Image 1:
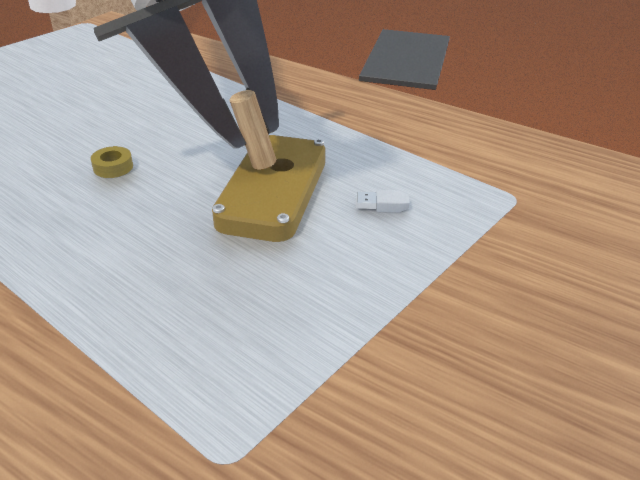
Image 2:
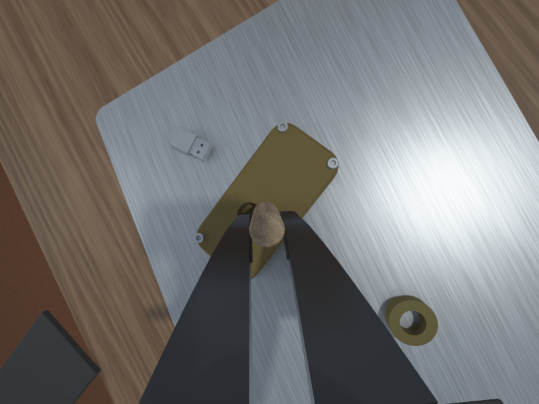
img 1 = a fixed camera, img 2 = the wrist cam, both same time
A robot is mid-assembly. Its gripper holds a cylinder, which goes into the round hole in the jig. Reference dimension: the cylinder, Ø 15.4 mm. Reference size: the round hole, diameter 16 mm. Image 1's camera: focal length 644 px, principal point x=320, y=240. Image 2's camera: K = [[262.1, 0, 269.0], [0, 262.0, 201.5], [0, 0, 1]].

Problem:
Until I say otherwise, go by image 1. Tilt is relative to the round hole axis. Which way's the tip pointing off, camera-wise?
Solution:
Toward the camera.

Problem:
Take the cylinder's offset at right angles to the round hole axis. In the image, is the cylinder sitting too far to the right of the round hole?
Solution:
No

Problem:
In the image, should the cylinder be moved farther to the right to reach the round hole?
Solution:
Yes

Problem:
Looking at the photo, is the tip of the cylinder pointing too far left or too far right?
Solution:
It's pointing too far right.

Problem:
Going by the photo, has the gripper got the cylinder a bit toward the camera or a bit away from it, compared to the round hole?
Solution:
A bit toward the camera, 5 mm.

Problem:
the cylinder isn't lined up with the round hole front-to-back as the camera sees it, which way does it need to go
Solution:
back, away from the camera
